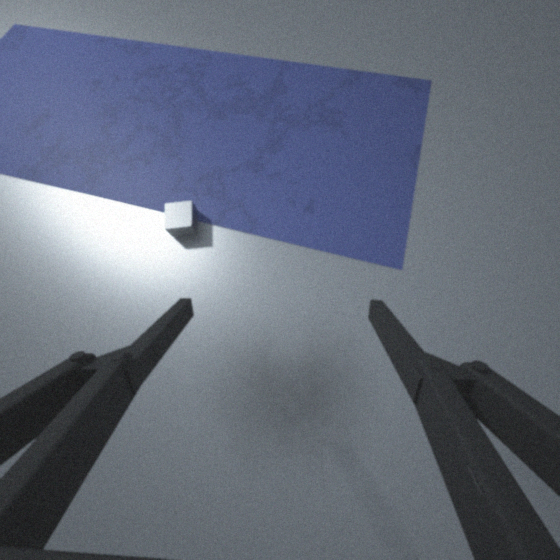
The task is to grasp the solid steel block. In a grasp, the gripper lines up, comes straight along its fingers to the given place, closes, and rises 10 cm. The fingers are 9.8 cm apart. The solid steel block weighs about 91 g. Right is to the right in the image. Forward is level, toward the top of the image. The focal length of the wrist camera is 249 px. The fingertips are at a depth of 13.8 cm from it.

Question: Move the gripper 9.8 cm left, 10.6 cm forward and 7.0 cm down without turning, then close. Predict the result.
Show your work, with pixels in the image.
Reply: Open fingertips: [135, 217] and [233, 216]
Their height above the table: 1.0 cm
Way in: clear.
The fingers overlap it by 1.3 cm from their tips.
Width at the pads: 2.7 cm
Once gripped, the pads press on it head-on.
Weight: about 91 g
Center of mass: [181, 219]
The pads can hold that.
Answer: It's held firmly, and lifts cleanly.

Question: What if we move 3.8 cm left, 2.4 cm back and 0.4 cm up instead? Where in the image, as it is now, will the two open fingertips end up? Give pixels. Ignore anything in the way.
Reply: [115, 350] and [300, 354]

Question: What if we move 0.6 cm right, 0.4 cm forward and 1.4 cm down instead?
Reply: [211, 305] and [371, 307]

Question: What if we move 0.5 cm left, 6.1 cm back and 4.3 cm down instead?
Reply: [200, 413] and [352, 418]

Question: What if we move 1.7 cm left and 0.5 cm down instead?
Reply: [167, 309] and [335, 311]
